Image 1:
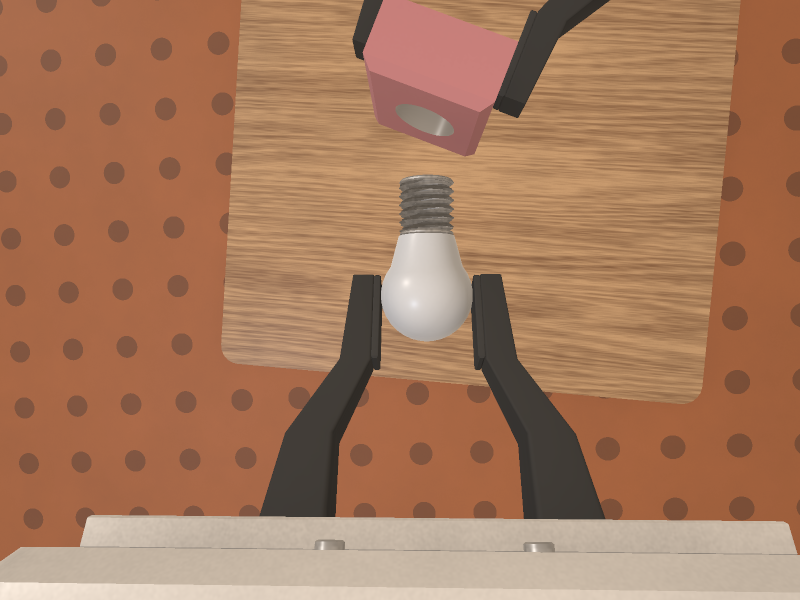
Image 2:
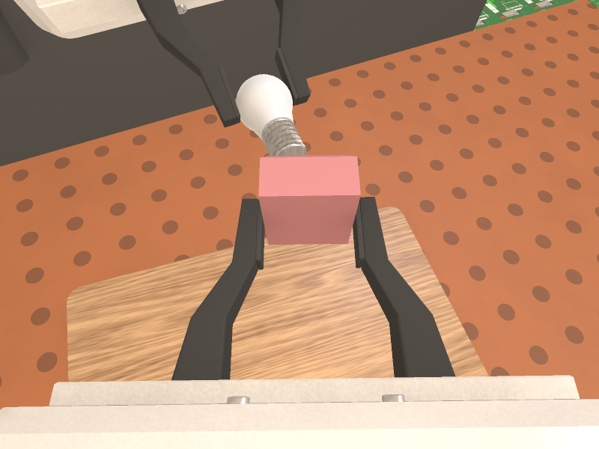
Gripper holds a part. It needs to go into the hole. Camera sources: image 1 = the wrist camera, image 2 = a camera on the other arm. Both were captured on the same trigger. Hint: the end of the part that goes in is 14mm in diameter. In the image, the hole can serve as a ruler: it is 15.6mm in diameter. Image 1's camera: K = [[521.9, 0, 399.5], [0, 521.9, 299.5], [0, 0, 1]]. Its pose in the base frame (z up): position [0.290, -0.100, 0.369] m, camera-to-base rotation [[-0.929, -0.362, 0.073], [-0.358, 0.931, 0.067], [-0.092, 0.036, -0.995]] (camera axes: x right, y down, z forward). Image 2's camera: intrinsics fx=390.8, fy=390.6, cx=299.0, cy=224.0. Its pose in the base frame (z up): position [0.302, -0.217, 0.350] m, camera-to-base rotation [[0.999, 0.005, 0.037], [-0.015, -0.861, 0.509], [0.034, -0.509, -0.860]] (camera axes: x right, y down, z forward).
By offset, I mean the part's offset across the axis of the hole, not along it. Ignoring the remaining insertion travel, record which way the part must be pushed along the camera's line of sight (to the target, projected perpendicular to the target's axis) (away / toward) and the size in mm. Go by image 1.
Toward, 2.1 mm

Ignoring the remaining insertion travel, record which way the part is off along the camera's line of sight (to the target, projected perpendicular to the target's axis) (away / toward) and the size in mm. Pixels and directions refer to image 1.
Away, 2.1 mm

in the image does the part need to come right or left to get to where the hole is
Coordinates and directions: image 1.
left

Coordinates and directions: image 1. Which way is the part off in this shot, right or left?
It's off to the right.

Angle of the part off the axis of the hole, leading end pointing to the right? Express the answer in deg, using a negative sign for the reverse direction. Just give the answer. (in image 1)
-22

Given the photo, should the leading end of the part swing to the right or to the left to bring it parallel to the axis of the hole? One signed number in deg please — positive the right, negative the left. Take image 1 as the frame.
22

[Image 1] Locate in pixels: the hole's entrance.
(424, 120)

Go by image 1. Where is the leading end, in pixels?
(426, 180)

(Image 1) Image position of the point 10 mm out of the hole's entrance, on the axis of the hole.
(409, 158)

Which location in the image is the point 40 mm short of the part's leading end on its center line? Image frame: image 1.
(426, 339)

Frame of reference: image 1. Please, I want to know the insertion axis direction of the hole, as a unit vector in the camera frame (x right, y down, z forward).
[0.36, -0.93, 0.01]

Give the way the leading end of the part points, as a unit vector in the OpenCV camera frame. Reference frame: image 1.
[0.00, -1.00, 0.00]

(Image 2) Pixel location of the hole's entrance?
(306, 183)

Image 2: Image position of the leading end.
(290, 157)

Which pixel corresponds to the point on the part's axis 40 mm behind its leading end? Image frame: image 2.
(255, 86)

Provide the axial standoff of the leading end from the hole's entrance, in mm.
13.1 mm

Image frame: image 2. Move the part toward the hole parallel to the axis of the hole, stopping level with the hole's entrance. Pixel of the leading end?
(290, 187)

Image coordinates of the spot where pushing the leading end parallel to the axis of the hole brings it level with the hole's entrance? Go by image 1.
(445, 132)

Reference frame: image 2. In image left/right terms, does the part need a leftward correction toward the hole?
No

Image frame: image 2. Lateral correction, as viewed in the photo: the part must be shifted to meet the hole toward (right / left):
Right

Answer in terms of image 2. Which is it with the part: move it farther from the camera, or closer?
Move it closer to the camera, 2.6 mm.

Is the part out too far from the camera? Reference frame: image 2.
Yes
